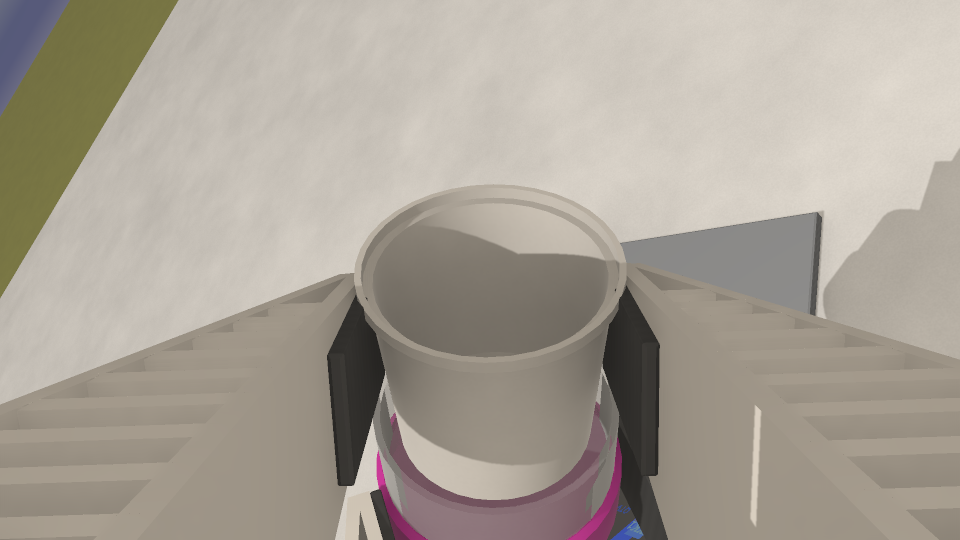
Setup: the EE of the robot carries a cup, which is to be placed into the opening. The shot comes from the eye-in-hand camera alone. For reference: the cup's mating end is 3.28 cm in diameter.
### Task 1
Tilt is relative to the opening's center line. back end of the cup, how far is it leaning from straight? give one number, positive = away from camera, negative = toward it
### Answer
+4.3°

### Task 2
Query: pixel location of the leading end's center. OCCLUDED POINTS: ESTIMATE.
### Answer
[495, 420]

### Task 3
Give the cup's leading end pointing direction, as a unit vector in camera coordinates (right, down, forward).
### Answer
[0.04, 0.75, 0.66]

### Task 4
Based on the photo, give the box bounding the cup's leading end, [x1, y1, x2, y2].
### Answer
[401, 351, 590, 499]

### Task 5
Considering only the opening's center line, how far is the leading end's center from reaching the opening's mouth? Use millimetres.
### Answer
3 mm

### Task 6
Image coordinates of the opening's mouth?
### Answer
[495, 404]

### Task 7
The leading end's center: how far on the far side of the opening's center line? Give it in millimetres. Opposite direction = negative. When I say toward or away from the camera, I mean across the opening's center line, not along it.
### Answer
-6

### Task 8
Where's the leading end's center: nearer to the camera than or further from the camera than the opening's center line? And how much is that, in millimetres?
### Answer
6 mm nearer

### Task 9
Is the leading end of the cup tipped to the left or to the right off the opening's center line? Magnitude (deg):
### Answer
0.9° left

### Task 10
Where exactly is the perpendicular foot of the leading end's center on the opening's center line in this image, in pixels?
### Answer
[494, 393]
